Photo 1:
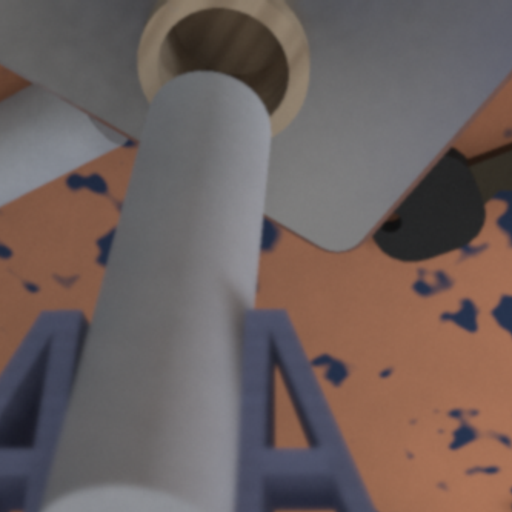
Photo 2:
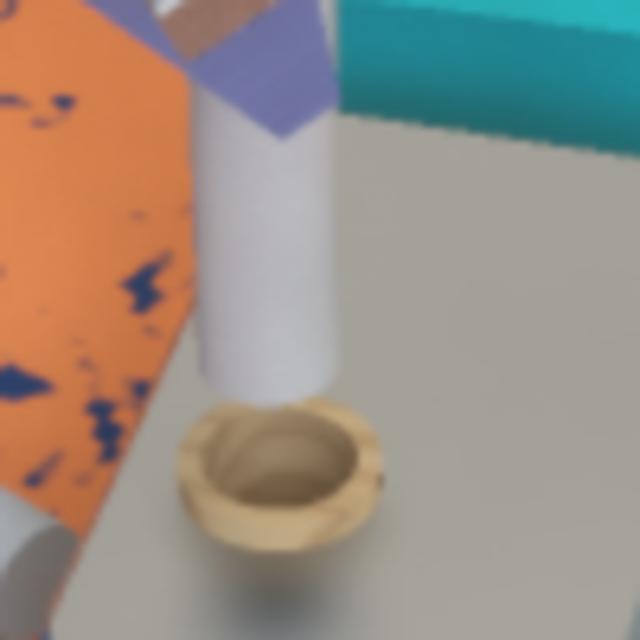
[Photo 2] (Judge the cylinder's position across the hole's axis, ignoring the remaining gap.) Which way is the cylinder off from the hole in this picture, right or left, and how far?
Left, 0.8 mm

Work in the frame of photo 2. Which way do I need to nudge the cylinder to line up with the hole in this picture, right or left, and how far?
Right, 0.8 mm

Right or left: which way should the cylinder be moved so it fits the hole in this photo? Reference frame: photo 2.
right
